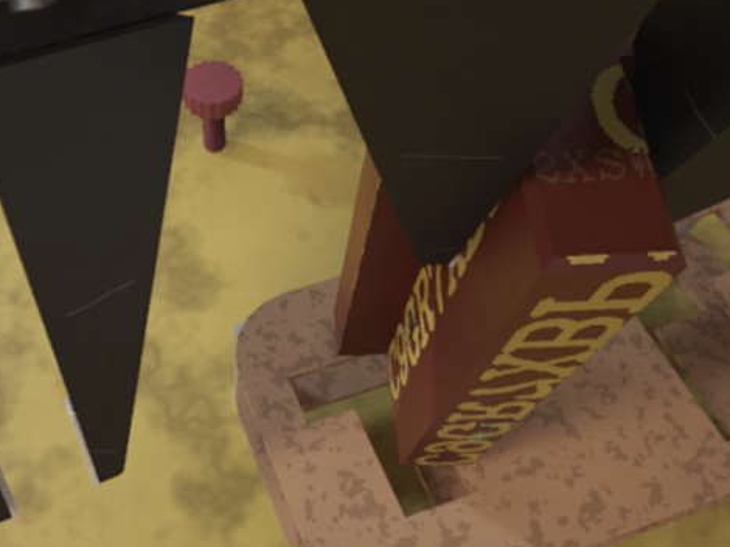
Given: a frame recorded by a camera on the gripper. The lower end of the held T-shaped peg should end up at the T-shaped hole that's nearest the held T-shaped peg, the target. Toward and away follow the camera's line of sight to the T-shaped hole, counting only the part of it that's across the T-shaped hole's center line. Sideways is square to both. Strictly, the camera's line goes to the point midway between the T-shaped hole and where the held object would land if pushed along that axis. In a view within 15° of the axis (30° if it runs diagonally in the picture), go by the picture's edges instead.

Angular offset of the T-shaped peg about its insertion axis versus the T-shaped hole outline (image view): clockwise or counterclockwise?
clockwise
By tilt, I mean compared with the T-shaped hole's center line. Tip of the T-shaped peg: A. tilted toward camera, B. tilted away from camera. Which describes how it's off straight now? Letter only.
B
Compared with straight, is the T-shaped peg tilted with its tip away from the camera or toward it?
It's tilted with its tip away from the camera.
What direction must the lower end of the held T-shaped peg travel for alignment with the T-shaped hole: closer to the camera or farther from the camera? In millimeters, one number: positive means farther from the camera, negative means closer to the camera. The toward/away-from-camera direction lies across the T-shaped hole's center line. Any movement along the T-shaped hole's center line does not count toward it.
-10.1
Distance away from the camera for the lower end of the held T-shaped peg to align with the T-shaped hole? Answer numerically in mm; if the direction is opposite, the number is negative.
-10.1
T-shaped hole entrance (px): [399, 425]
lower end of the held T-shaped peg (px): [422, 385]
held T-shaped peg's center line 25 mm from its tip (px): [448, 341]
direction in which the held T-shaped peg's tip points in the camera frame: [0.08, 0.40, 0.91]
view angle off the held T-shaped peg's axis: 22°
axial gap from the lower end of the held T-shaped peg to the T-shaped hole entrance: 1.8 mm
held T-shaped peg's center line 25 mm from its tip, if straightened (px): [452, 330]
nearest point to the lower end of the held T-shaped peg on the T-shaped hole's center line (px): [401, 422]
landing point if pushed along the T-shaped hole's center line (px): [421, 388]
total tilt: 6°
